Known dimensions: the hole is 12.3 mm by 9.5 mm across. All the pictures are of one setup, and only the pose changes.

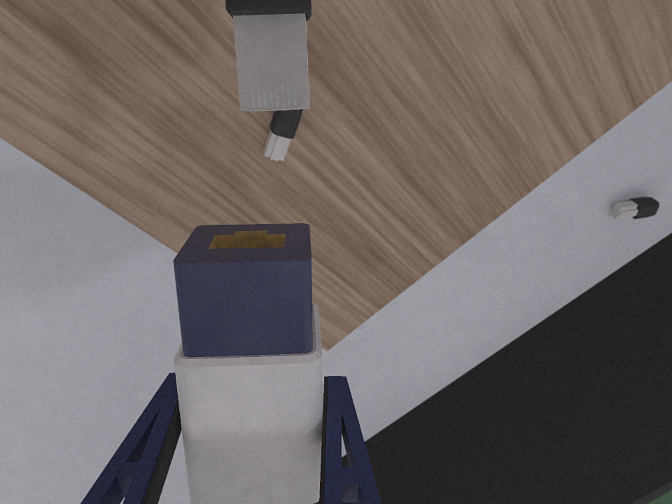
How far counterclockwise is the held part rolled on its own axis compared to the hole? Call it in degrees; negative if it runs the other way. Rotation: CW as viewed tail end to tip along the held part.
-2
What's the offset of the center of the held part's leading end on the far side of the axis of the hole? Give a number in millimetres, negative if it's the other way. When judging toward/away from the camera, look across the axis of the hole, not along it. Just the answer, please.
8.6
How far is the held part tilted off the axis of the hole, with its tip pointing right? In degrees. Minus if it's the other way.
1
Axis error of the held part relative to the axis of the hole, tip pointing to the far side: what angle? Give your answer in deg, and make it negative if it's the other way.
-5
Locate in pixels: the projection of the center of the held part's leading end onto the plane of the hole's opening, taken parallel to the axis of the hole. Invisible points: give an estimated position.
[280, 225]

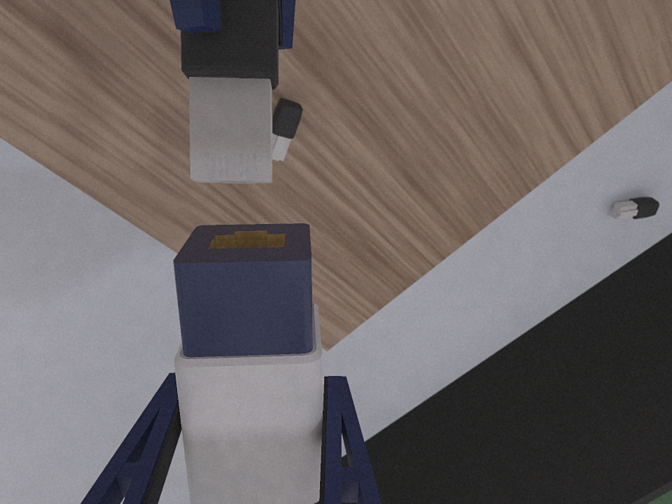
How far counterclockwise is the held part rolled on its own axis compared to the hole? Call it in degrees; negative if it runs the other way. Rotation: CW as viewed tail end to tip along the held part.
1
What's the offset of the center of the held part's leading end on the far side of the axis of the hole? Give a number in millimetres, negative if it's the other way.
-4.9
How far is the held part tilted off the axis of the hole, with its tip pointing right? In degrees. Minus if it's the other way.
-3
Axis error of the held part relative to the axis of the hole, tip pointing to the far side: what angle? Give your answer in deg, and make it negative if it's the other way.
-14
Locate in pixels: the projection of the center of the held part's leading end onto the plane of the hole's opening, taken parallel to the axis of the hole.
[237, 251]

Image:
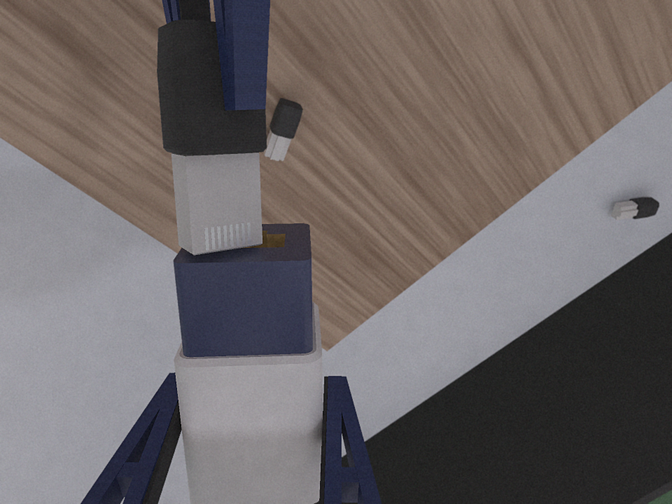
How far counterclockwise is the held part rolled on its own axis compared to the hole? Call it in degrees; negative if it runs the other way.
31
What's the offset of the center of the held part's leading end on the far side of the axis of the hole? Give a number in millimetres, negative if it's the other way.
-3.5
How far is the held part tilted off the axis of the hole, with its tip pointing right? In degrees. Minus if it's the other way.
-1
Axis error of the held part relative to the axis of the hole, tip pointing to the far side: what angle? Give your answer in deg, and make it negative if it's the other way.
-4
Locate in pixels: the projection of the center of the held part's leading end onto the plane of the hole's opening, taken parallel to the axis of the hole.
[221, 249]

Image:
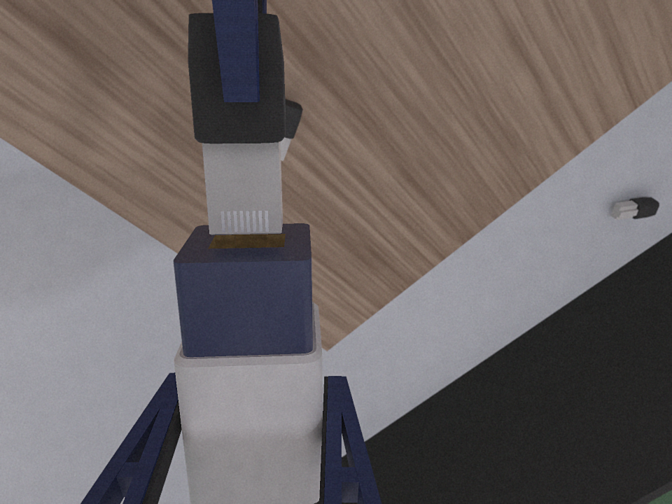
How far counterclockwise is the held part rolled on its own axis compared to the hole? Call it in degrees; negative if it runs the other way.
0
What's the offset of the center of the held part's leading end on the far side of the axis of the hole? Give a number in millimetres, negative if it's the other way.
0.0
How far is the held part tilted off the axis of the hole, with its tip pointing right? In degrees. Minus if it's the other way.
0
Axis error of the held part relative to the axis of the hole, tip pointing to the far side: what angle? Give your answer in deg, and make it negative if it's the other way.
0
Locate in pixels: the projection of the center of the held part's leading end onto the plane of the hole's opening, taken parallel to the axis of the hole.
[248, 240]

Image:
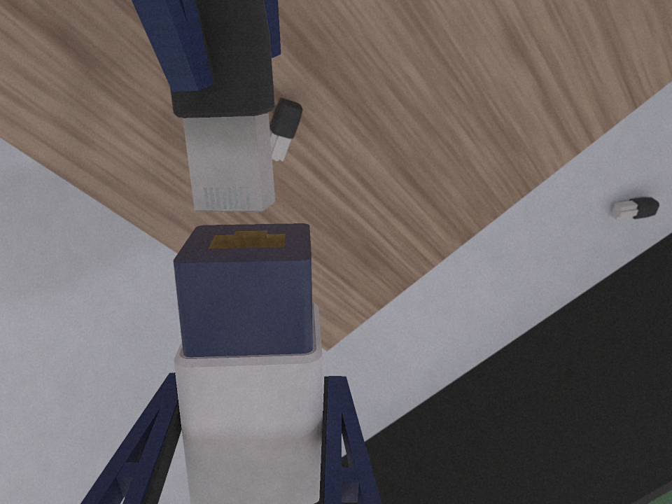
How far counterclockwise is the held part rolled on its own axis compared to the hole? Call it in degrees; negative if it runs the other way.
-14
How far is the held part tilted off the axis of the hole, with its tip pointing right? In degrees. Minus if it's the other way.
2
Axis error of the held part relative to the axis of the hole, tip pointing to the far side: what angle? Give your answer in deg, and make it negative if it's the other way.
-1
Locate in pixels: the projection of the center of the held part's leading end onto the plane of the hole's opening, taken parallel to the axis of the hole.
[238, 241]

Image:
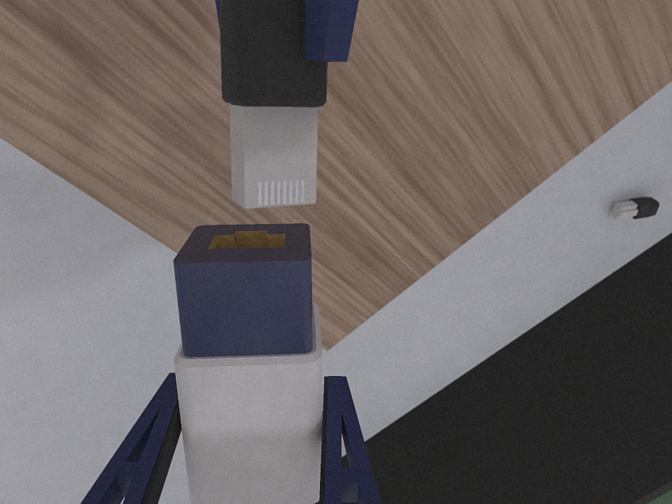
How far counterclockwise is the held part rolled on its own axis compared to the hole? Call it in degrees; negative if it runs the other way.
24
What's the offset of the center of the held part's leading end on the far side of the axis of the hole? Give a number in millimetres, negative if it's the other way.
-4.1
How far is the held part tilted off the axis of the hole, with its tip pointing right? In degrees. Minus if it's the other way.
-2
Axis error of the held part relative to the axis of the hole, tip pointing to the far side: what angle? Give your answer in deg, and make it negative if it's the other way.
-1
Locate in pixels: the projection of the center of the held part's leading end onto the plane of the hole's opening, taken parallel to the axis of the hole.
[275, 247]

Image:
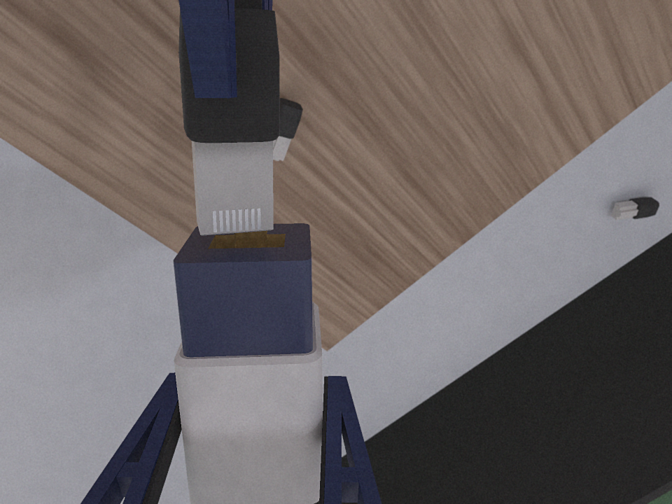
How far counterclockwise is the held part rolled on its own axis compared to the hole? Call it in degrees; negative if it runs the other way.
15
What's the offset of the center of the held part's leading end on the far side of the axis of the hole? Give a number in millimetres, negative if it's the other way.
-1.0
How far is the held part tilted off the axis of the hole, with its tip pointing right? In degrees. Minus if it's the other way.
-2
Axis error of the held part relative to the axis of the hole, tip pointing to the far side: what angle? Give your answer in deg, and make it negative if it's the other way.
4
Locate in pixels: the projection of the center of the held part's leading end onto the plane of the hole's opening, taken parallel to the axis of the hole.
[235, 243]

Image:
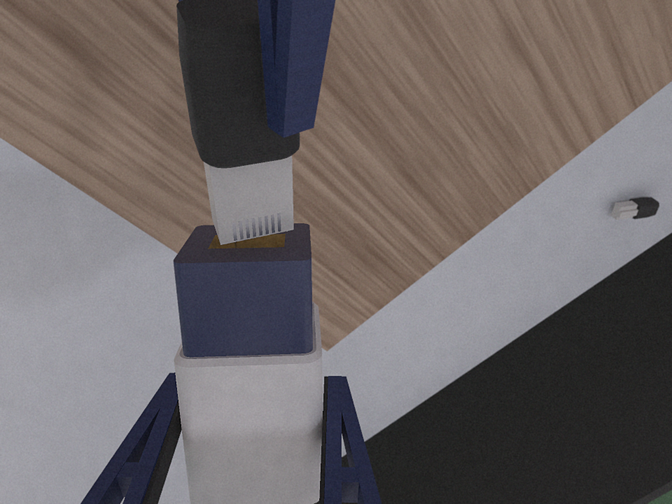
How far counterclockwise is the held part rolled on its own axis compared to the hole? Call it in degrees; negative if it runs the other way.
18
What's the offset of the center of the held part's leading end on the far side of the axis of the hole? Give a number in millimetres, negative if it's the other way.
-4.1
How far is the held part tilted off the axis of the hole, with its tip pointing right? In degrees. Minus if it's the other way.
2
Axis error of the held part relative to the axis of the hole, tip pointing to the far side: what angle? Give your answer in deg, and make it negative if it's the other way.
22
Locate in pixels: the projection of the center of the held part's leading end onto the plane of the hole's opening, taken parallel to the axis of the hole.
[254, 248]
